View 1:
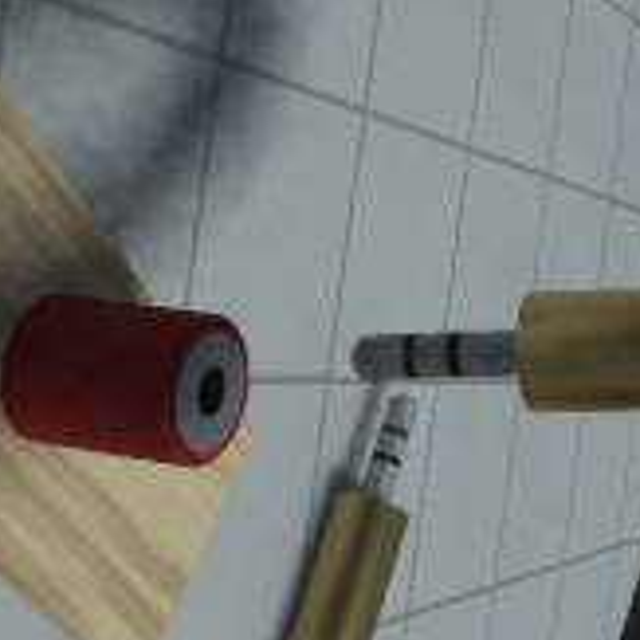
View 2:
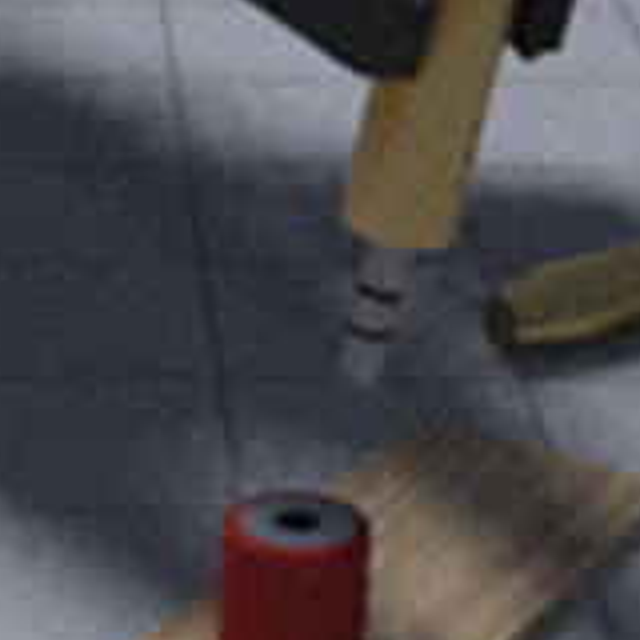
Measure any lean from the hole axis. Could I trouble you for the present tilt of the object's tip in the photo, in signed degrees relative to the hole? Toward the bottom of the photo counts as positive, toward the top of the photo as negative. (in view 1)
+9°
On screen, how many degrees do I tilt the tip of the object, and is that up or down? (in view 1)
9°, up
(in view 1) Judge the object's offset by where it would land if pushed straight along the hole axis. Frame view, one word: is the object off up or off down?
up
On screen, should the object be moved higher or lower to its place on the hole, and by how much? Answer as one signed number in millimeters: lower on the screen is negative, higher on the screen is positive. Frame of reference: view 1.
-4.3 mm
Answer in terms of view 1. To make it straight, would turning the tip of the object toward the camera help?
No
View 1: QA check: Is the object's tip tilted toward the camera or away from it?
The tip is tilted 5° toward the camera.
